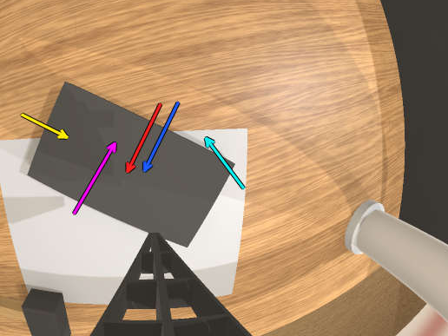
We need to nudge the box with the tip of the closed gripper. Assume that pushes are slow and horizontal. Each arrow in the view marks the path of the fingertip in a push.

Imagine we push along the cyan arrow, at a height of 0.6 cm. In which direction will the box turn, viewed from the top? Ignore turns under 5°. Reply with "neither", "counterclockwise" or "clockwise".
counterclockwise
